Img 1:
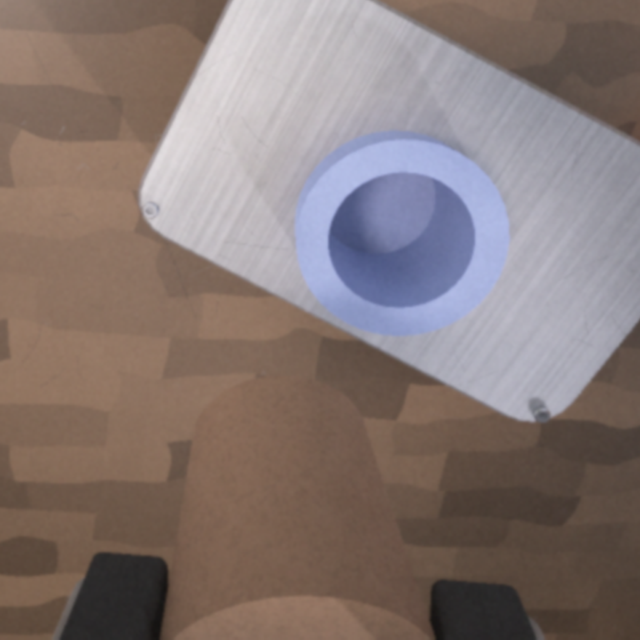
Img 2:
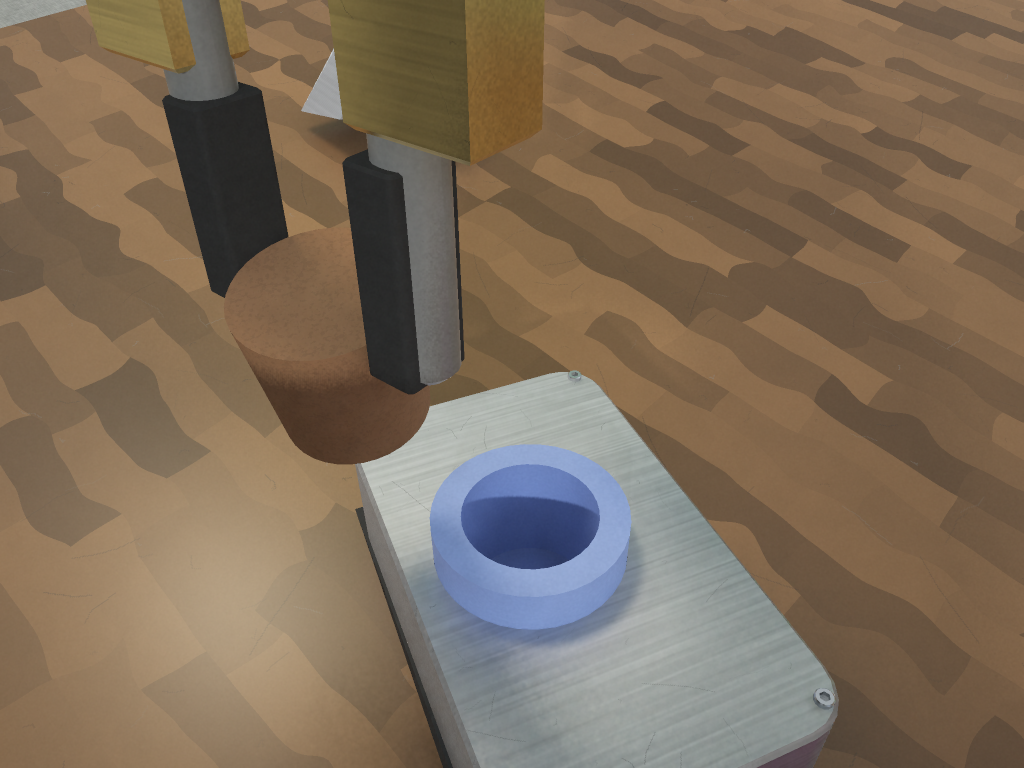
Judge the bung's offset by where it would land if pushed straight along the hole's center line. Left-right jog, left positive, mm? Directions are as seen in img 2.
-33.5 mm
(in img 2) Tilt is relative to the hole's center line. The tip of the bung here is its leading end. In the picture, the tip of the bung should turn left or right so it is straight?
left
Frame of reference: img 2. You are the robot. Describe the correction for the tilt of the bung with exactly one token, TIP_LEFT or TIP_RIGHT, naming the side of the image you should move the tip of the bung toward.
TIP_LEFT
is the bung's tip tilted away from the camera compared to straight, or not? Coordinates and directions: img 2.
yes
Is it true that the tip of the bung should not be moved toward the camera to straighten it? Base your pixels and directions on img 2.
No
